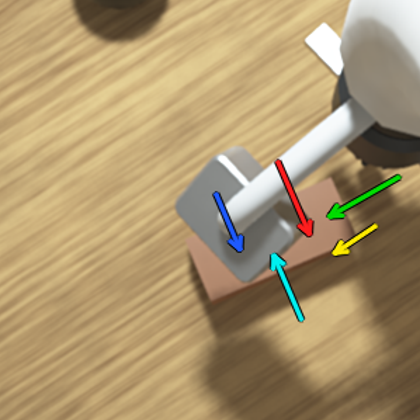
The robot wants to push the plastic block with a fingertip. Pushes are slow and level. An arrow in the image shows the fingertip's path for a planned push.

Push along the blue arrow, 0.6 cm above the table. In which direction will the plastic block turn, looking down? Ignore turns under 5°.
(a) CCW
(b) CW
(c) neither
a
